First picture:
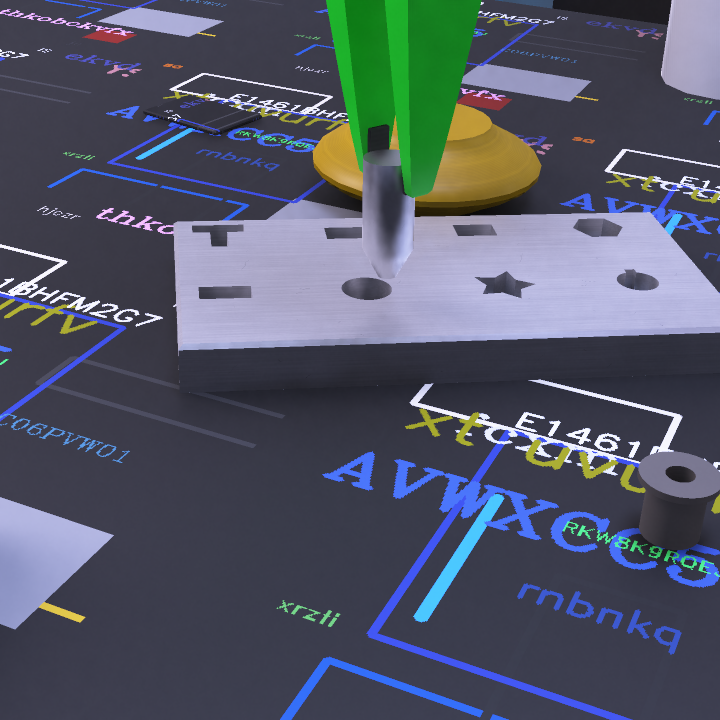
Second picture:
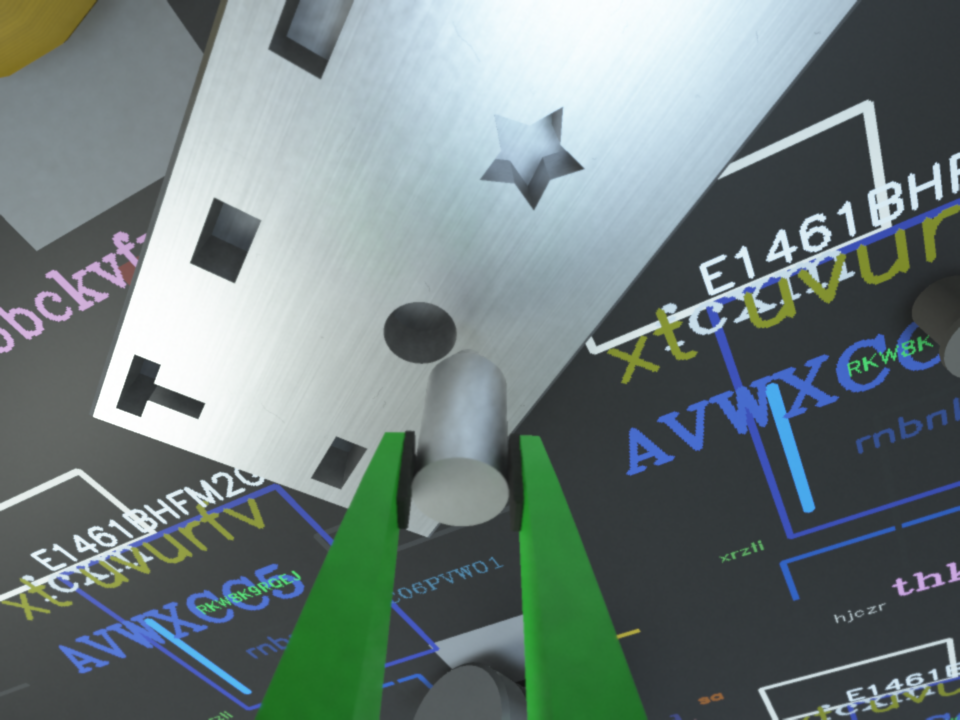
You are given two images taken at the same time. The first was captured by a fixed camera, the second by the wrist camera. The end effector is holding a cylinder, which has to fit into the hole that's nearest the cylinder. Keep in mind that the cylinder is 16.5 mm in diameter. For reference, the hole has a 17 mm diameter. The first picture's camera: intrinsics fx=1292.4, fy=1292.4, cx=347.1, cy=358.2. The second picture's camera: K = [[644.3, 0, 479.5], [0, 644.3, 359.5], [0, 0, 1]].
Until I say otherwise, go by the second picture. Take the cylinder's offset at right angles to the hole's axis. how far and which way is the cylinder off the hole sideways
11.1 mm right
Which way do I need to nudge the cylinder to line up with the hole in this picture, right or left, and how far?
Left, 11.1 mm
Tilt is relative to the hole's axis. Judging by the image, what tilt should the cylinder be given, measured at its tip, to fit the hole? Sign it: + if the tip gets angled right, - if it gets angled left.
-2.7°
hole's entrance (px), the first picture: (366, 288)
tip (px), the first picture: (387, 275)
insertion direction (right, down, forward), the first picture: [-0.04, 0.87, 0.49]
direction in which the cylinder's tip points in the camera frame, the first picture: [-0.01, 0.89, 0.46]
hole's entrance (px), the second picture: (420, 333)
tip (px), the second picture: (468, 360)
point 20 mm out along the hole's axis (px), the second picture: (415, 385)
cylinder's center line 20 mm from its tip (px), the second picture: (464, 418)
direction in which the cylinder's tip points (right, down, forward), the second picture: [0.02, -0.57, 0.82]
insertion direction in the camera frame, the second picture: [-0.02, -0.57, 0.82]
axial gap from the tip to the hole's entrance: 9.5 mm
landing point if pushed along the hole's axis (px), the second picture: (468, 336)
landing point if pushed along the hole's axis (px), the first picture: (385, 301)
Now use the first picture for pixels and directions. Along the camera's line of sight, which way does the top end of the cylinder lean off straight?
Away from the camera
